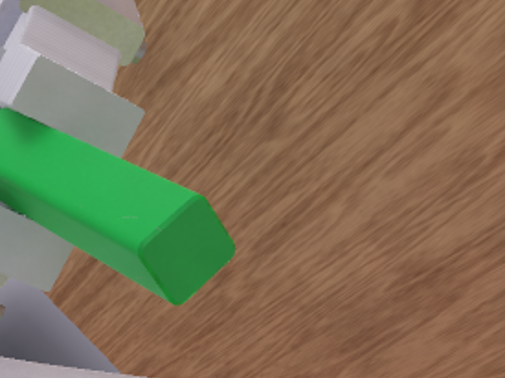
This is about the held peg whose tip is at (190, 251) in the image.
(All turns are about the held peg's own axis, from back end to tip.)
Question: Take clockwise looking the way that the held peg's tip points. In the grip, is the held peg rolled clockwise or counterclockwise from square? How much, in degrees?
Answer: 25.2 degrees counterclockwise
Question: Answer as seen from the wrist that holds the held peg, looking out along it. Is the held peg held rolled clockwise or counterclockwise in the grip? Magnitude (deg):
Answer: 25.2 degrees counterclockwise
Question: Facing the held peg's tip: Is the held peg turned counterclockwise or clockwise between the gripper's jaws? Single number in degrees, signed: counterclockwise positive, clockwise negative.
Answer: -25.2
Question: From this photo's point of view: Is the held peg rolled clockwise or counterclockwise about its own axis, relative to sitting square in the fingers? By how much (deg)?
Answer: 25.2 degrees clockwise
